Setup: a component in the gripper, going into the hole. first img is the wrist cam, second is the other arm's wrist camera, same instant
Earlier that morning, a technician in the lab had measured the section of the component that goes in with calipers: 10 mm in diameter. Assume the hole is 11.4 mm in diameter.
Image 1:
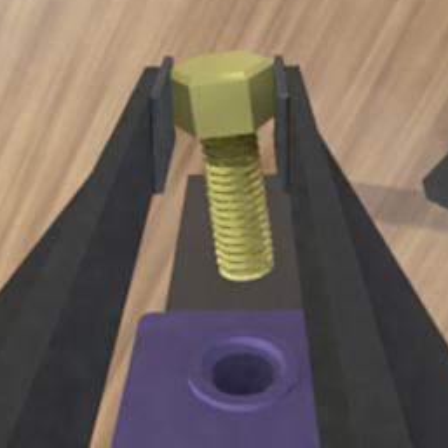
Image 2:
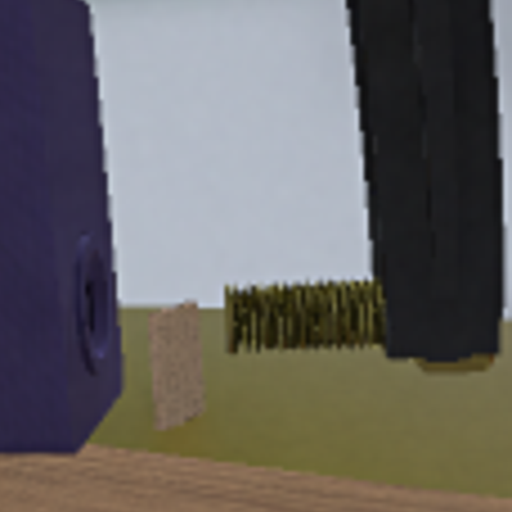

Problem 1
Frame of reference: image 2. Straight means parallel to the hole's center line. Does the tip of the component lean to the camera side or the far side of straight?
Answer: It leans to the camera side, by 7°.
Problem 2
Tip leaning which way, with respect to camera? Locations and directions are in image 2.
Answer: Toward the camera.
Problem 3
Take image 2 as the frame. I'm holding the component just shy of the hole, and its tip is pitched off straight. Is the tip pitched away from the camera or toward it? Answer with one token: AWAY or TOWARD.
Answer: TOWARD
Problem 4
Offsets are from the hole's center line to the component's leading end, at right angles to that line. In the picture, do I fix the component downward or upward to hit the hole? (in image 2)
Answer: Fix it upward in the picture.
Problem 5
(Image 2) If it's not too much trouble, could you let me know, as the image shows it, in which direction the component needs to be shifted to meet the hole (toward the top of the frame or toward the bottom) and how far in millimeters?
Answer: Toward the top of the frame, 3.0 mm
